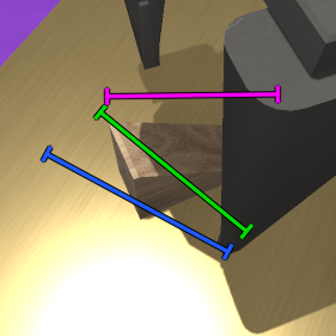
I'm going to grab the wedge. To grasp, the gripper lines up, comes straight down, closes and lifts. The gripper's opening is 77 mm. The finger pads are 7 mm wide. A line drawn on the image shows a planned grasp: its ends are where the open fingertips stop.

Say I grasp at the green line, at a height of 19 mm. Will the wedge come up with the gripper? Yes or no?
Yes
